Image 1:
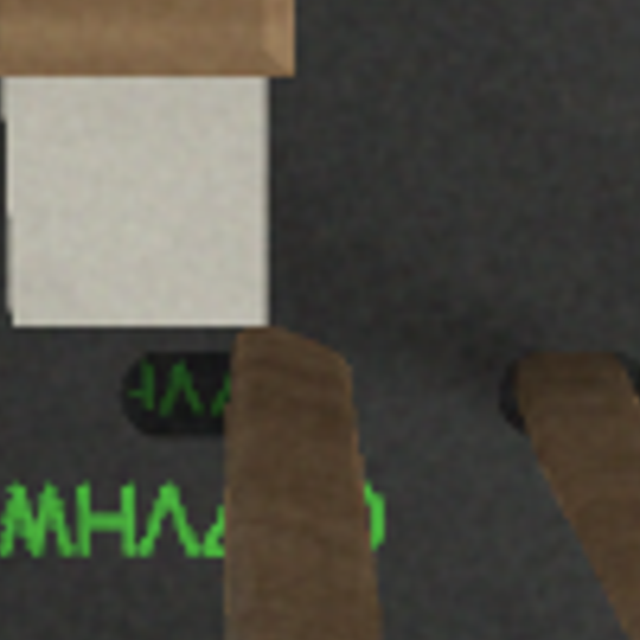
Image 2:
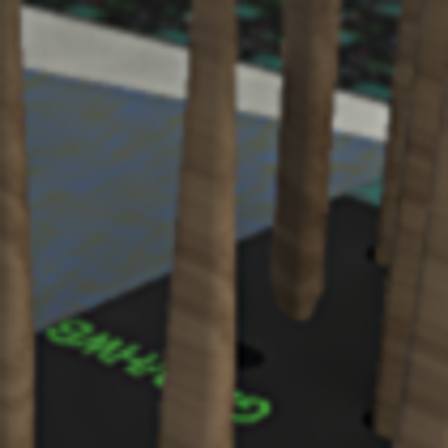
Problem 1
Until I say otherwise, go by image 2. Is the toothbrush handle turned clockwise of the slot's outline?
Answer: Yes.

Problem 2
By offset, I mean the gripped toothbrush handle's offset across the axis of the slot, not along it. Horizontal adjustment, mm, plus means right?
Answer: -8 mm

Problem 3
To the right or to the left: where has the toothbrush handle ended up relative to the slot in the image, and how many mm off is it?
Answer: To the right, 8 mm

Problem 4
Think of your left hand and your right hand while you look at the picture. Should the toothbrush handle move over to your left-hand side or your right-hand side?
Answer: It should move over to the left-hand side.
